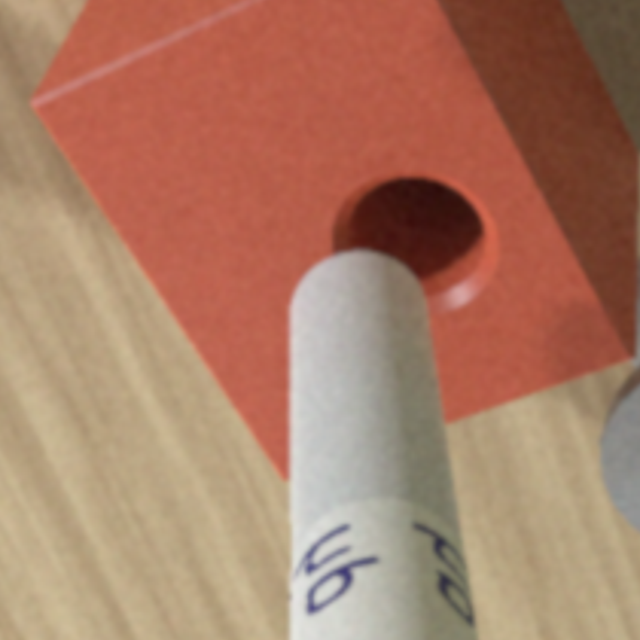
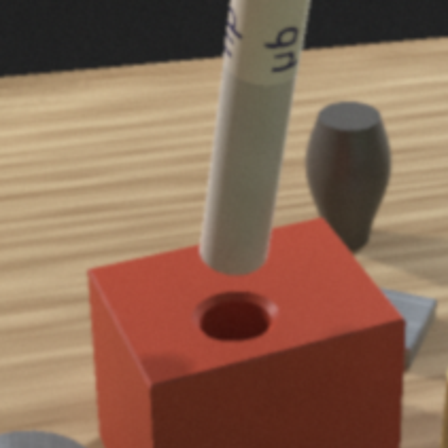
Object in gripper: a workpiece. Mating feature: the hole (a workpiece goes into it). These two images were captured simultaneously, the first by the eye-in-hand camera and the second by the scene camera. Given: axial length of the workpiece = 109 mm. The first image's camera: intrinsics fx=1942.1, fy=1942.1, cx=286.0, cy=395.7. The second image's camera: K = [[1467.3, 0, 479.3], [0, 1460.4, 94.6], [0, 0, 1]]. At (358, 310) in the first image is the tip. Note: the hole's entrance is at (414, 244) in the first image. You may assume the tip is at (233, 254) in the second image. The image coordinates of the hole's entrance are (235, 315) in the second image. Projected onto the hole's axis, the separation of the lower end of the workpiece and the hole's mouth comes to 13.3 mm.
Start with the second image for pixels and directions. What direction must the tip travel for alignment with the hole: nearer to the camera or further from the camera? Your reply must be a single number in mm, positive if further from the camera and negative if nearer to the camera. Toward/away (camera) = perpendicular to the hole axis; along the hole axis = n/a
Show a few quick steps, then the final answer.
The second image: tip at (233, 254), hole at (235, 315)
The first image: tip at (358, 310), hole at (414, 244)
Let g be the gap along the axis, d the offset away from the second image's camera, and s the offset to the right in the second image
s ≈ -0.2 mm
In the second image it looks 13.7 mm out along the axis: 0.81 g + 0.58 d = 13.7
In the first image it looks -4.7 mm across the axis (right is positive): -0.95 d - 0.3 s = -4.7
Solving: g = 13.3 mm, d = 5.0 mm
So: -5.0
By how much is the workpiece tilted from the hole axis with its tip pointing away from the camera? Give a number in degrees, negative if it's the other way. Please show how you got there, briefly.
If it were straight, the workpiece would be seen about 57° from end-on
It's seen about 47° from end-on
Its tail end leans 57 - 47 = 10° nearer to the camera, so its tip points further from the camera
So: 10
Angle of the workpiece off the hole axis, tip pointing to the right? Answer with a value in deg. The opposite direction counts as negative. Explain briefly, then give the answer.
Tip at (233, 254)
50 mm back along its center line: (258, 79)
If it were straight, that would be at (229, 56)
The difference has a component of 28.6 px to the right
At about 4.85 px/mm, that's 28.6 / 4.85 = 5.9 mm
Its tail end leans asin(5.9 / 50) = 7° that way, so its tip points to the left
So: -7
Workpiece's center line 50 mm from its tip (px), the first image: (377, 546)
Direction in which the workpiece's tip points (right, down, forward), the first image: [0.00, -0.46, 0.89]
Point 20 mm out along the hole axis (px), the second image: (234, 241)
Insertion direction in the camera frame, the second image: [-0.06, 0.89, 0.45]
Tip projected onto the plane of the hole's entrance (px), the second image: (234, 303)
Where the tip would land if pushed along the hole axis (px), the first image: (372, 249)
